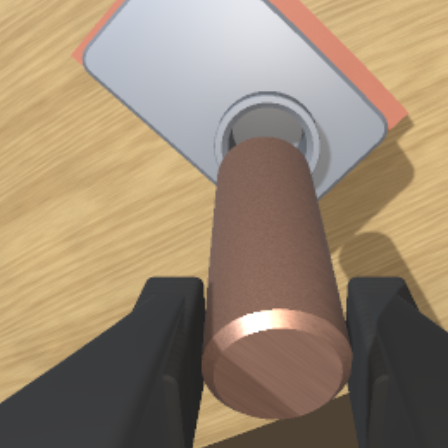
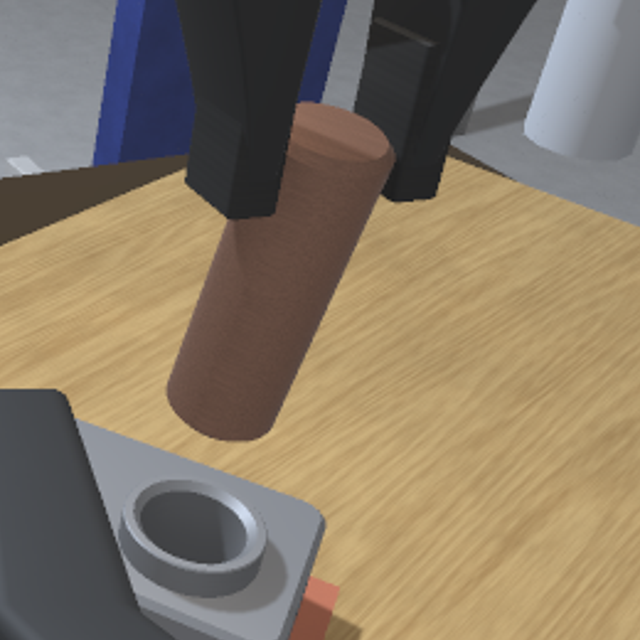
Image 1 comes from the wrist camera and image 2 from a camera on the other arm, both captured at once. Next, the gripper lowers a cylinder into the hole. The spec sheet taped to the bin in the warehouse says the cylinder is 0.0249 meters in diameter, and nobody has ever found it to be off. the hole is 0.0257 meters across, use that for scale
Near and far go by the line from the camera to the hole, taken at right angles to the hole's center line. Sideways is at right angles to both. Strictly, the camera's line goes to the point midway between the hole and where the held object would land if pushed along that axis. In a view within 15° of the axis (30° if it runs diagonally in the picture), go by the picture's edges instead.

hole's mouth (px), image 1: (267, 147)
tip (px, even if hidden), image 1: (264, 177)
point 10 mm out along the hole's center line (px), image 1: (267, 155)
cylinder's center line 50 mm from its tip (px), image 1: (271, 288)
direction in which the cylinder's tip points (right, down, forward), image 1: [-0.05, -0.57, 0.82]
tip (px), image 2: (217, 408)
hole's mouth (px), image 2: (194, 520)
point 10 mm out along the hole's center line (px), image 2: (202, 489)
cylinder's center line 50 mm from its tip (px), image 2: (290, 233)
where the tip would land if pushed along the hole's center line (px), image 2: (190, 519)
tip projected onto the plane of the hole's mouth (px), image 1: (264, 146)
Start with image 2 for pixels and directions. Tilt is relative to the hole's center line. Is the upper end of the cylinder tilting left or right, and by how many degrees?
Right, 6.4 degrees
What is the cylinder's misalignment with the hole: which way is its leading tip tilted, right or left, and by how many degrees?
Left, 6.4 degrees
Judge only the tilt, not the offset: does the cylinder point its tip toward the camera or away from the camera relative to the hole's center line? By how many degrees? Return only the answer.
away, 5.4°
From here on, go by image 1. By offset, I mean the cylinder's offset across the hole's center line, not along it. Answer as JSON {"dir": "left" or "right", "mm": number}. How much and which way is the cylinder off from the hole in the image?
{"dir": "left", "mm": 0.9}
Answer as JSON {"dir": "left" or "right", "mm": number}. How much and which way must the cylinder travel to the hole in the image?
{"dir": "right", "mm": 0.9}
